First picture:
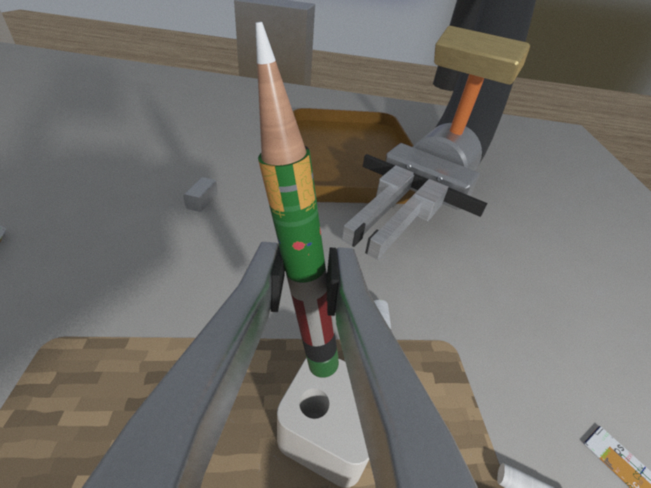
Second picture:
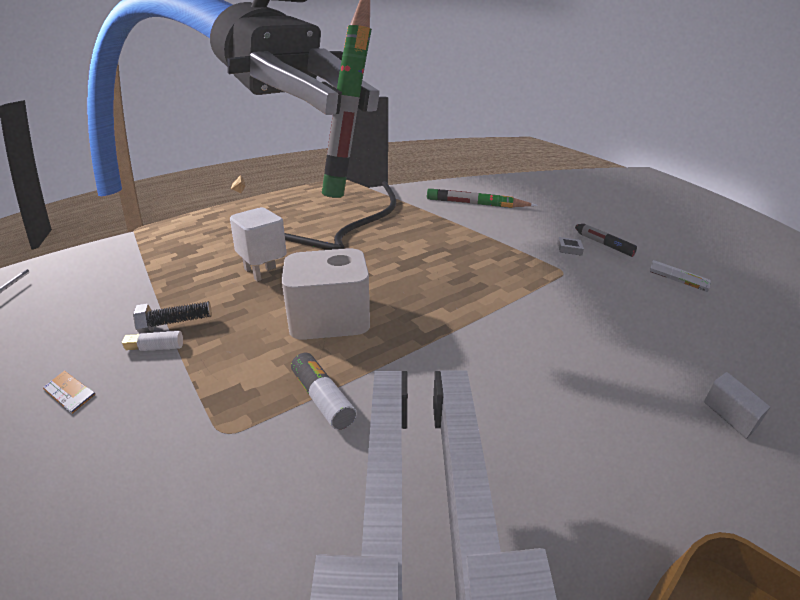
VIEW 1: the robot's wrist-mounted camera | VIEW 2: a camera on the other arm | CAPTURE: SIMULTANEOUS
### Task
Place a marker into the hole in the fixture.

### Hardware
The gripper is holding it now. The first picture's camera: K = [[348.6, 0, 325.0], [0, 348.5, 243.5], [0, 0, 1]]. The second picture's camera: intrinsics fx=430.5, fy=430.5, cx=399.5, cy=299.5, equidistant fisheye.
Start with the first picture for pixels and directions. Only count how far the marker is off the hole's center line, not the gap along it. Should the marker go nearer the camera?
No
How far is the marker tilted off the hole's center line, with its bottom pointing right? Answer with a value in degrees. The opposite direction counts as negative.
11
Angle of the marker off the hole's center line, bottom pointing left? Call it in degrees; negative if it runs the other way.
-11
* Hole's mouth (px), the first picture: (314, 403)
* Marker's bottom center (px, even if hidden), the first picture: (323, 364)
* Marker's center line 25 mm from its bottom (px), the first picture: (317, 331)
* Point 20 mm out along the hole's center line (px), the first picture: (317, 385)
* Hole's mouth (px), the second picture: (339, 260)
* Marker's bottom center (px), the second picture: (332, 195)
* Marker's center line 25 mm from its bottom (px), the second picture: (338, 155)
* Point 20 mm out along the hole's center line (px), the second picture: (337, 231)
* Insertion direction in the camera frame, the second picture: [-0.01, 0.86, 0.52]
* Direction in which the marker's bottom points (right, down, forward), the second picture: [-0.18, 0.89, 0.42]
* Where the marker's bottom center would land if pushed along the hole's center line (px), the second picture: (336, 259)
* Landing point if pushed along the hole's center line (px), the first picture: (316, 407)
